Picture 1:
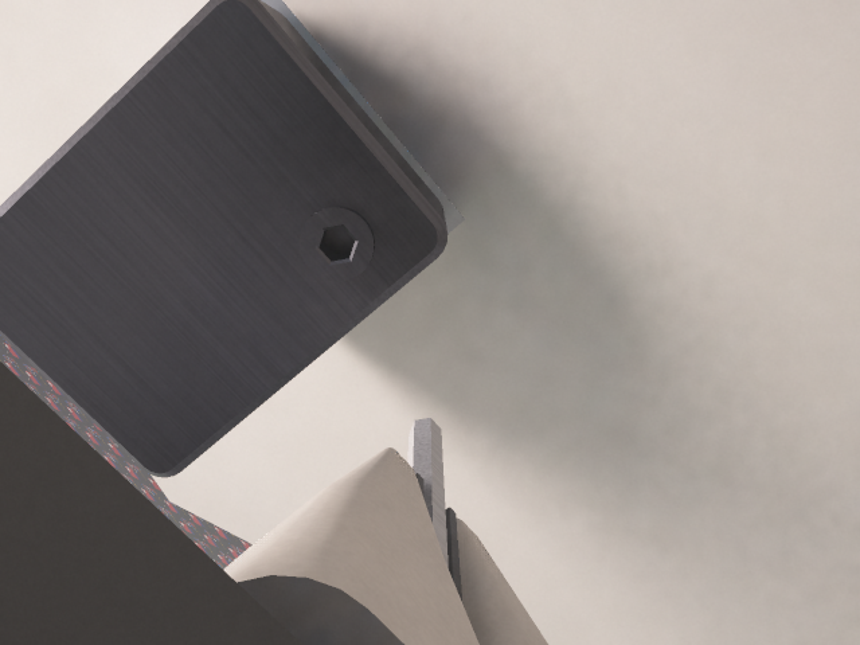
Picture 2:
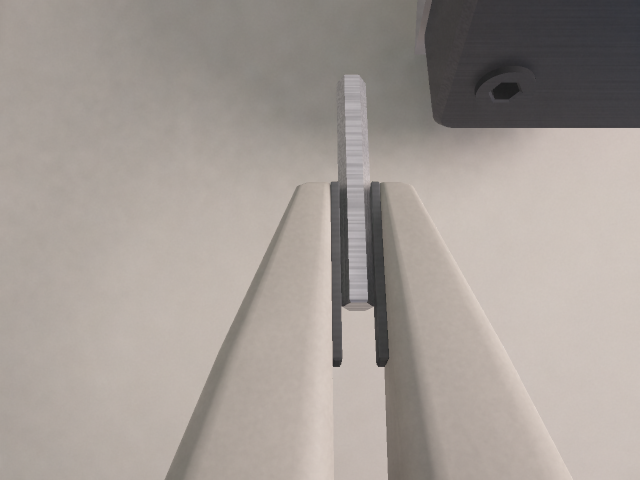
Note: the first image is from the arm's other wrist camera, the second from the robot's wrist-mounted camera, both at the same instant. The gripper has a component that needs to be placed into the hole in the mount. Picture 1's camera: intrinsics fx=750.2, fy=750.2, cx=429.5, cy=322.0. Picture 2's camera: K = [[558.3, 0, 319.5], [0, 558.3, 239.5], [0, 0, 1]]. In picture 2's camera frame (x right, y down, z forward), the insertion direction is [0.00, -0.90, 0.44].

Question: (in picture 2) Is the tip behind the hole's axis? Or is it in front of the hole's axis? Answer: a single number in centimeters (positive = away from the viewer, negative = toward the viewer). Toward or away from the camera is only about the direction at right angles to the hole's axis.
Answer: -1.61
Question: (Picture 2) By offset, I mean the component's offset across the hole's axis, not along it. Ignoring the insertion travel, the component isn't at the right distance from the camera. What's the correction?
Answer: Move it farther from the camera.
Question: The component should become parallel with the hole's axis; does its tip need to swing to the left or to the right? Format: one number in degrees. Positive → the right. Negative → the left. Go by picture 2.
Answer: 0
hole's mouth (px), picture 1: [336, 245]
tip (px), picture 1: [425, 431]
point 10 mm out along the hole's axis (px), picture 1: [328, 257]
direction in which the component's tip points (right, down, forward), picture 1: [-0.01, -0.28, 0.96]
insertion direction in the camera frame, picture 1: [-0.01, -0.28, 0.96]
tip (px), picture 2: [350, 82]
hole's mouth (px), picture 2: [505, 92]
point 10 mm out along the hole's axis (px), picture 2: [513, 133]
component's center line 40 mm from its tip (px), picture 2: [357, 287]
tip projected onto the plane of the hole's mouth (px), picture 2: [350, 62]
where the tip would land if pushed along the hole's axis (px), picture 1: [425, 419]
